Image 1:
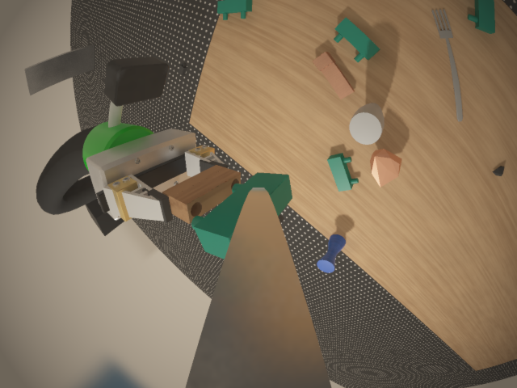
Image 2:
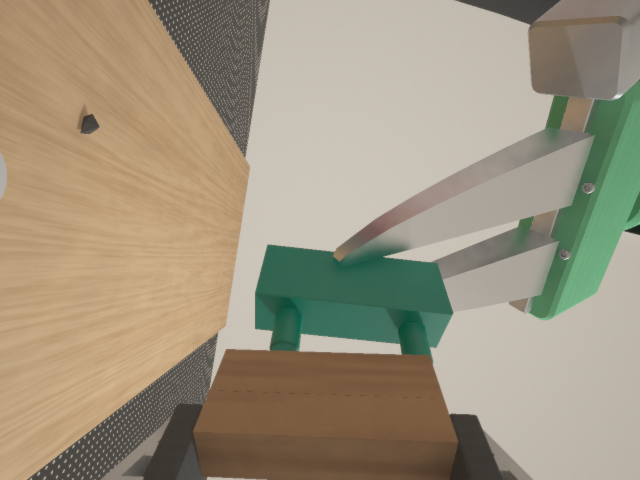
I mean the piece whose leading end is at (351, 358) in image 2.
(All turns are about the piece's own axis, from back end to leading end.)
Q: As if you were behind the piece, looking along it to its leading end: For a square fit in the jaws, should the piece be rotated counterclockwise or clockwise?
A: clockwise
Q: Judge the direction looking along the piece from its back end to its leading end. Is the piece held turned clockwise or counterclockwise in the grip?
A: counterclockwise
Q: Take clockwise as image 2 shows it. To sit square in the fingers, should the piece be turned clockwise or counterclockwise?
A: counterclockwise
